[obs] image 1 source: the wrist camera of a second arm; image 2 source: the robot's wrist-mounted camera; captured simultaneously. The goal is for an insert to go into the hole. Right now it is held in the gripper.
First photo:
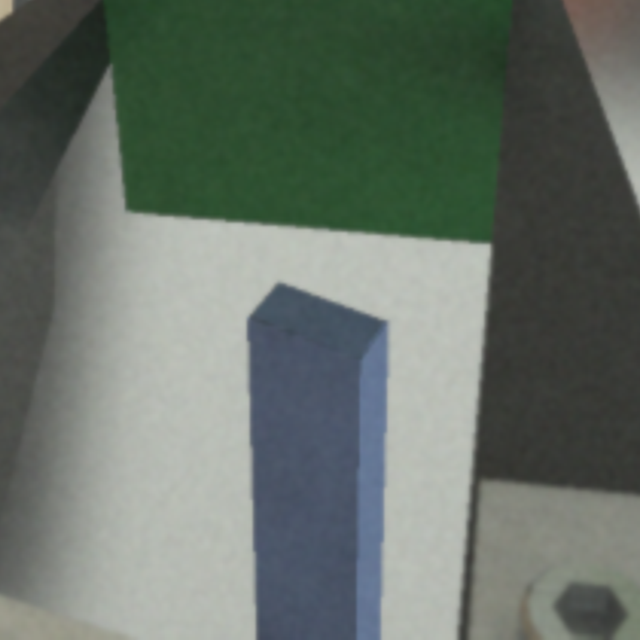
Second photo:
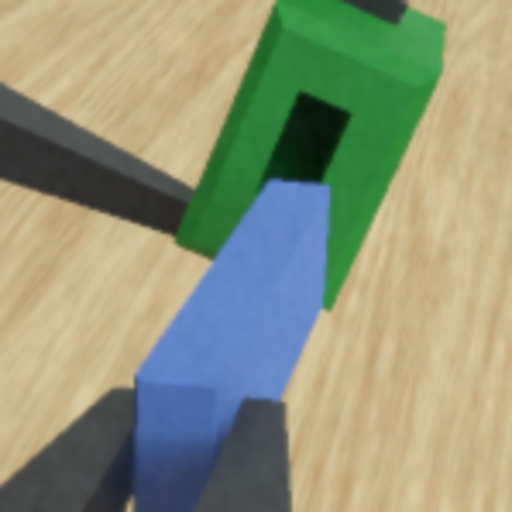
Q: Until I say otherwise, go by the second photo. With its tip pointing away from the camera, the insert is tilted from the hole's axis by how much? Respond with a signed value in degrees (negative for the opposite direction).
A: 0
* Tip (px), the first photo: (318, 317)

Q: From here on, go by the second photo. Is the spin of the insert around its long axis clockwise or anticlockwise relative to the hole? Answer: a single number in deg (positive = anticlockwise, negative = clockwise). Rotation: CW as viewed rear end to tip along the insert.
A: 20

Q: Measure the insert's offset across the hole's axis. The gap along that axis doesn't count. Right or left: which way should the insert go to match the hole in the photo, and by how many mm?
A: Left, 2.9 mm

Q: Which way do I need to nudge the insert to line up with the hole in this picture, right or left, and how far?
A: Left, 2.9 mm

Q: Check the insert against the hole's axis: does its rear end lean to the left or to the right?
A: Left

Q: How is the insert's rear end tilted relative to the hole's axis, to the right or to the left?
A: Left
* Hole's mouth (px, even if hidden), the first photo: (341, 171)
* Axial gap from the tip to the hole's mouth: 25.2 mm
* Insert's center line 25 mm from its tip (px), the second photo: (260, 309)
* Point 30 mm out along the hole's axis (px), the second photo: (278, 219)
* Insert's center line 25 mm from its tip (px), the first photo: (318, 471)
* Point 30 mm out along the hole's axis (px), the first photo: (342, 370)
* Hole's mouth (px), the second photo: (303, 153)

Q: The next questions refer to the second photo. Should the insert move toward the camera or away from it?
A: toward

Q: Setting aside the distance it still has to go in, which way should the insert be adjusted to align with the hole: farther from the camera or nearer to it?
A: Nearer
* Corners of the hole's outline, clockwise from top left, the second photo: (299, 89), (353, 113), (306, 215), (254, 192)
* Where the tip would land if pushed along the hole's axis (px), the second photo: (315, 184)
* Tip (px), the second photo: (297, 242)
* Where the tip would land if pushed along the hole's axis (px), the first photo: (315, 149)

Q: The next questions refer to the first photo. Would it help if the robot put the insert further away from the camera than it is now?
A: No

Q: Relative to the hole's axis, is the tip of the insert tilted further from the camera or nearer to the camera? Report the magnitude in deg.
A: 4° further

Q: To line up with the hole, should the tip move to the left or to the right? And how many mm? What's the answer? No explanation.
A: 2.8 mm right

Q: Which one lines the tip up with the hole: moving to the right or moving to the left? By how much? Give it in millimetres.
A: 2.8 mm right
